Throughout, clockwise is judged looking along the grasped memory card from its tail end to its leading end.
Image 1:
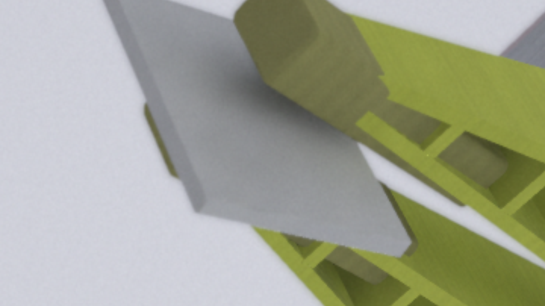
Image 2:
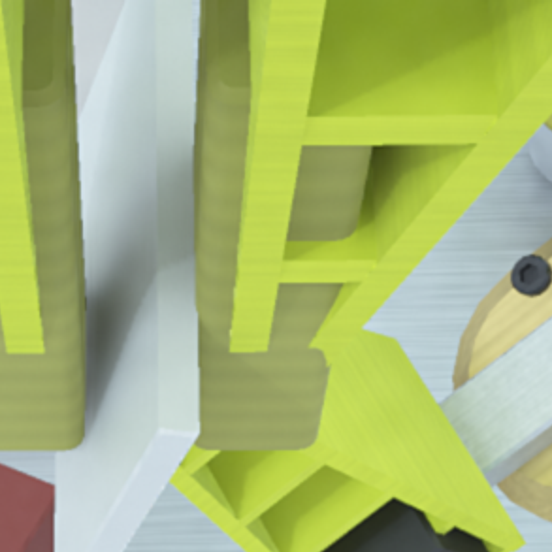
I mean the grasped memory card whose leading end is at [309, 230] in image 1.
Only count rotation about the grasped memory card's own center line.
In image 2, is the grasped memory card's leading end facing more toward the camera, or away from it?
Away
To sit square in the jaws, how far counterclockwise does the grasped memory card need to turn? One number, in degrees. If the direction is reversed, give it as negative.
14.9
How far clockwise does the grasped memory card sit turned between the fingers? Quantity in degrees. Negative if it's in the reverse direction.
14.9
